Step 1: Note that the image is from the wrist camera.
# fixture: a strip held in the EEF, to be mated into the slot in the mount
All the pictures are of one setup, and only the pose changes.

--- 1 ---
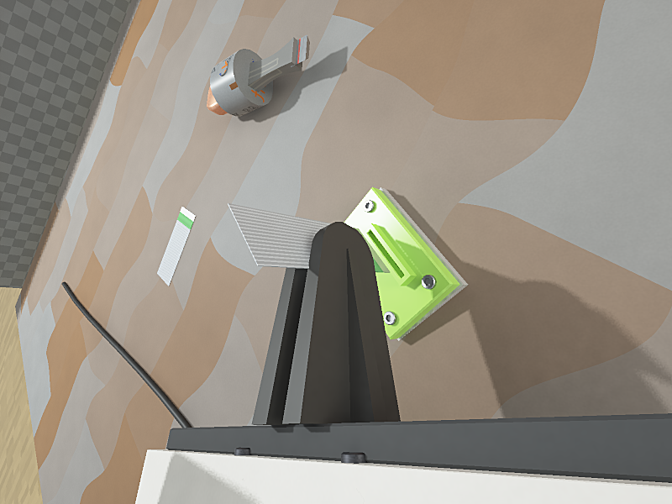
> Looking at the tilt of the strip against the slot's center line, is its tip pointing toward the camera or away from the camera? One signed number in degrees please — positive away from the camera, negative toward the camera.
0
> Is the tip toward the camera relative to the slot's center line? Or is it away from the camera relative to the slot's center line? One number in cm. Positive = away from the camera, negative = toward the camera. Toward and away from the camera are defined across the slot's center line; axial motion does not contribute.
0.0
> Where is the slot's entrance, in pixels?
(384, 253)
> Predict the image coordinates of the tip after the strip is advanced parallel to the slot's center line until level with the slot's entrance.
(384, 251)
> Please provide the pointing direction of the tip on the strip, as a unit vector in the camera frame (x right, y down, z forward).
[0.67, 0.07, 0.74]

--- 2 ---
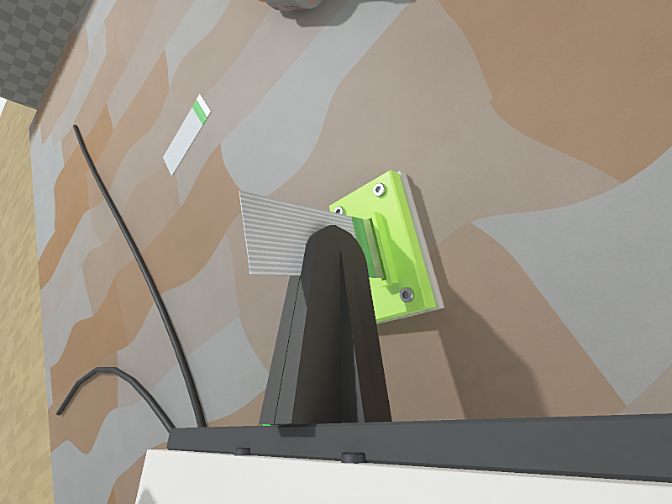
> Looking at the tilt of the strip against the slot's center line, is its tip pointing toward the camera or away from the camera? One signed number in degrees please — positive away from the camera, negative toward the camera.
0
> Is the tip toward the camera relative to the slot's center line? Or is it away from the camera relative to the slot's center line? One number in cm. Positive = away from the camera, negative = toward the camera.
0.0
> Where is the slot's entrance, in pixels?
(376, 248)
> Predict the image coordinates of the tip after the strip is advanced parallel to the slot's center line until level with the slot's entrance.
(376, 248)
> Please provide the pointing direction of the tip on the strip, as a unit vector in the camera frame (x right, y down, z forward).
[0.67, 0.07, 0.74]

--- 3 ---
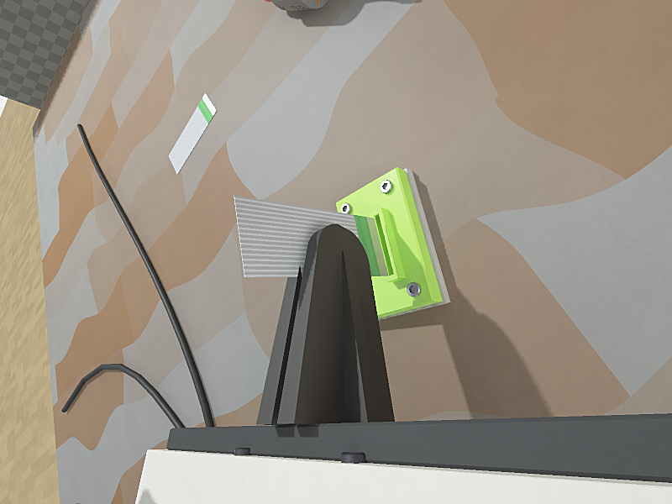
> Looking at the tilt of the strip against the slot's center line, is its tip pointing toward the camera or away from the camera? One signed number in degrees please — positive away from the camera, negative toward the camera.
-5
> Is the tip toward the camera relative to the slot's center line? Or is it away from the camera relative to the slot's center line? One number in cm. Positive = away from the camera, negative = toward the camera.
-0.2
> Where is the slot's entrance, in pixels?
(383, 244)
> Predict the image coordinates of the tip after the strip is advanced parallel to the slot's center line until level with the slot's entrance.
(386, 247)
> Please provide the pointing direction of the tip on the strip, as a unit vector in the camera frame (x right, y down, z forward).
[0.74, 0.04, 0.68]

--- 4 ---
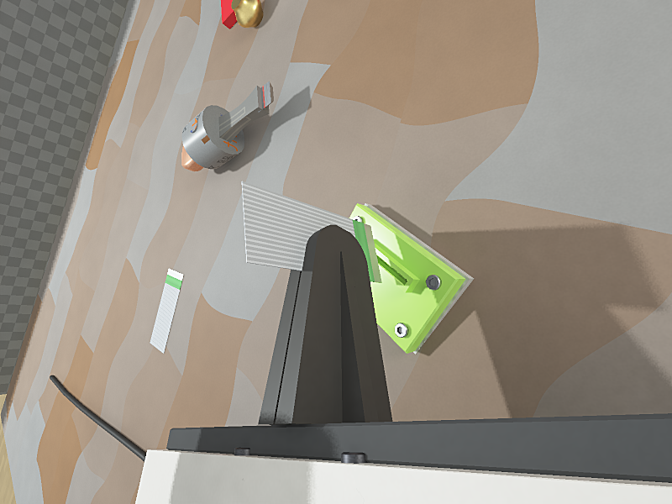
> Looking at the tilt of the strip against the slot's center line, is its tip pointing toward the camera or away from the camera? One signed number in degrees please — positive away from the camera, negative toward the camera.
-1
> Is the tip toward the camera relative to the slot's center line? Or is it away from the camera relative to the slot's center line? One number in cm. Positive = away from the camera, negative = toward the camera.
+0.1
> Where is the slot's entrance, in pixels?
(382, 263)
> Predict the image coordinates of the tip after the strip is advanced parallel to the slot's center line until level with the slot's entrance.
(380, 254)
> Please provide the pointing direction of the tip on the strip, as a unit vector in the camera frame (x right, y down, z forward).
[0.67, 0.15, 0.72]

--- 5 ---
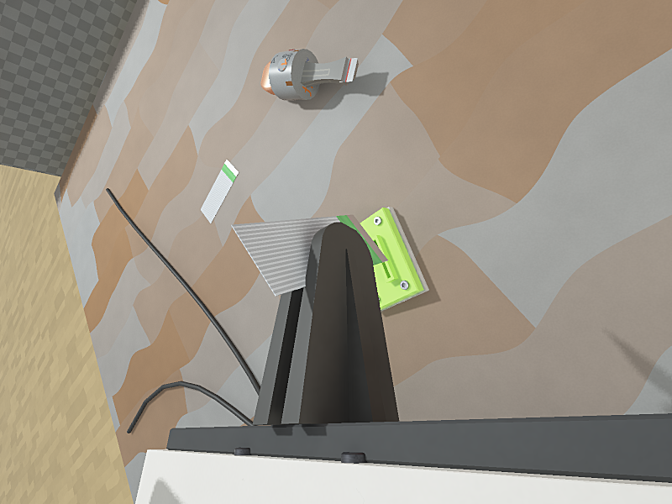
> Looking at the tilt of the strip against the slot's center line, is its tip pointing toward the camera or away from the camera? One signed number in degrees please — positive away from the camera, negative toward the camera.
+5
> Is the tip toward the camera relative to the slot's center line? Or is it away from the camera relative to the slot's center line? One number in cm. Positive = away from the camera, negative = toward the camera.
-3.3
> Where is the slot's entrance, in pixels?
(381, 258)
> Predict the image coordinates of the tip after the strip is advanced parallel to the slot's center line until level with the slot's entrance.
(440, 243)
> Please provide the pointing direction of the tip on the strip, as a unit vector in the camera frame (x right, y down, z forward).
[0.60, -0.13, 0.79]
